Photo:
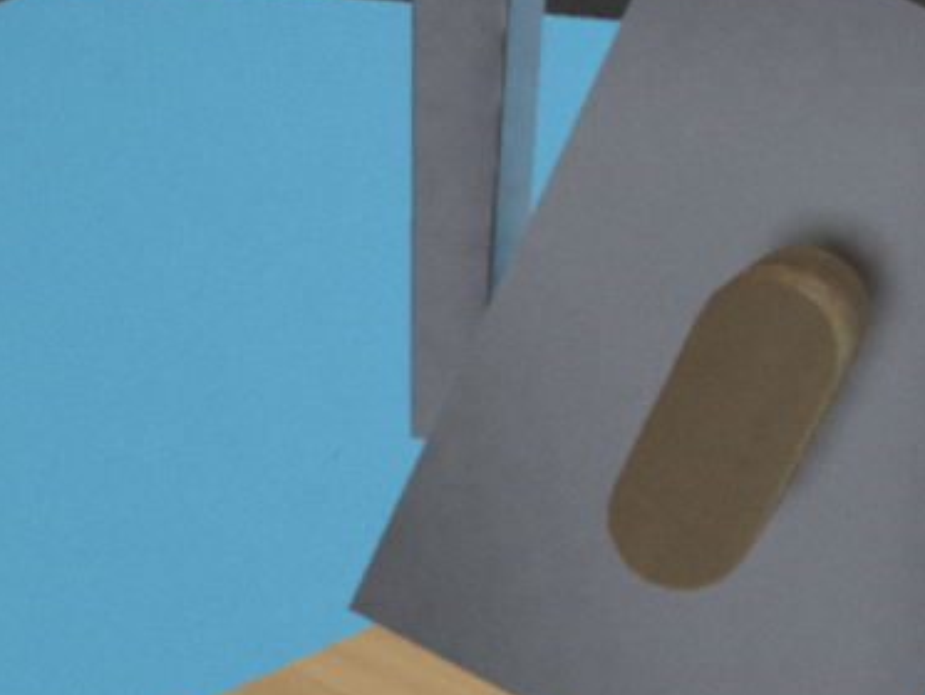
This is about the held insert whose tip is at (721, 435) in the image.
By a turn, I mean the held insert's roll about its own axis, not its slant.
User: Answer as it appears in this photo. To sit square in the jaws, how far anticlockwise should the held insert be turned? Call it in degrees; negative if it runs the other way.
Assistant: 21.6
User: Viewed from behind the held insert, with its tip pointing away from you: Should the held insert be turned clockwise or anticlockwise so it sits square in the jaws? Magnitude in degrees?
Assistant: Clockwise, 21.6°
